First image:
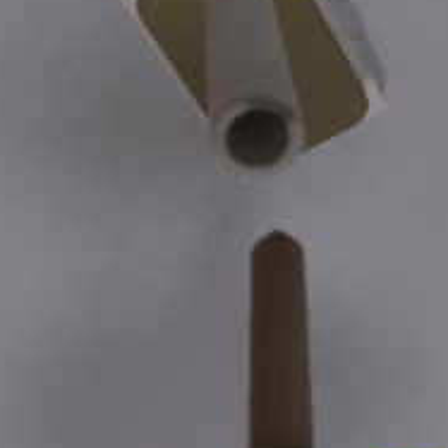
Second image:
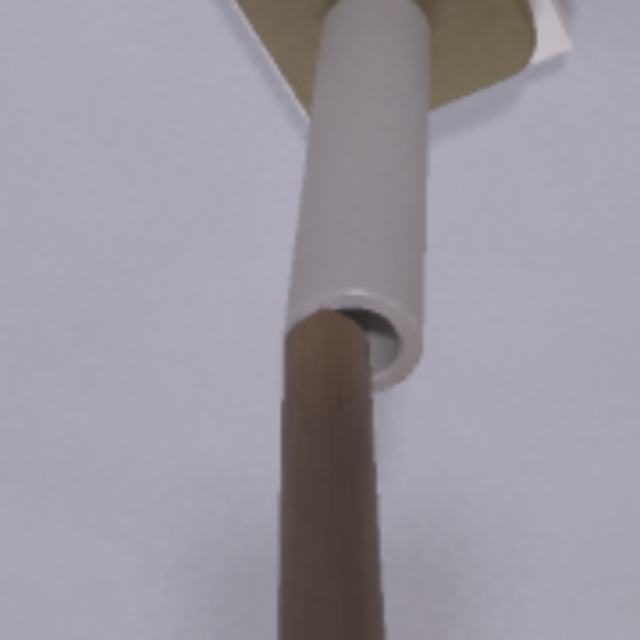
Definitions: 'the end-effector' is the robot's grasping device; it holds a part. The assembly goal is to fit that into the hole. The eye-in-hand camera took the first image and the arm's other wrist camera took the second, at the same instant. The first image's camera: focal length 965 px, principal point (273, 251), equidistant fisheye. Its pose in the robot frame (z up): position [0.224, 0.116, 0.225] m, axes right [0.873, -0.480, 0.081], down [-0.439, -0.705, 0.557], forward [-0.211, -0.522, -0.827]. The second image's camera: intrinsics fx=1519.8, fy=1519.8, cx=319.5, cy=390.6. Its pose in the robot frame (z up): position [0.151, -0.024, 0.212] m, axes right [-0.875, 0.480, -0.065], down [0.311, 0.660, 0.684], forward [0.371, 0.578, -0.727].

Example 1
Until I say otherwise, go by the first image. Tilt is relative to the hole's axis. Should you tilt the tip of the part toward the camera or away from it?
away

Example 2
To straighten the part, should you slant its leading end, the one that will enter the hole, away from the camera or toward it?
away

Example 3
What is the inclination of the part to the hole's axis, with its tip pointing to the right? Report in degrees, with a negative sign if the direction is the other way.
5

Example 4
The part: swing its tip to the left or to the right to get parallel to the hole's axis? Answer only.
left

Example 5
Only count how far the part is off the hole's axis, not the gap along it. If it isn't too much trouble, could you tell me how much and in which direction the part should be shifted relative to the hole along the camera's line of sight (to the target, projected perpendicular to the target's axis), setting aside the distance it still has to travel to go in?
10.9 mm toward the camera

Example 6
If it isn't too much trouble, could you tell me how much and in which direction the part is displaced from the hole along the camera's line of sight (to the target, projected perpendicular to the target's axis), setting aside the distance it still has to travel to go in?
10.9 mm away from the camera

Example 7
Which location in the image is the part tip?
(277, 235)

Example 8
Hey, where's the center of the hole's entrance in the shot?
(257, 139)

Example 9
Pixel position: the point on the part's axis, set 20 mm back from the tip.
(279, 335)

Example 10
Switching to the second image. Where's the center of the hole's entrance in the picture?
(352, 346)

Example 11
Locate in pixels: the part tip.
(325, 318)

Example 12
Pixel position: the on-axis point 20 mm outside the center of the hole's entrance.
(340, 501)

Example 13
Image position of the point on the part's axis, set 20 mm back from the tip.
(328, 473)

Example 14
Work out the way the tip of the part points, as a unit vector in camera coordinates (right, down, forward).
[-0.01, -0.62, 0.78]

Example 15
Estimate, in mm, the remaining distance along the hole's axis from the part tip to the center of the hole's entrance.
8.6 mm

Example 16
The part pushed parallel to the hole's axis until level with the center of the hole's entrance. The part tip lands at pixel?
(331, 256)

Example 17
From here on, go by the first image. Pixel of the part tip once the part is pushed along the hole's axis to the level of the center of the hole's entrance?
(272, 203)
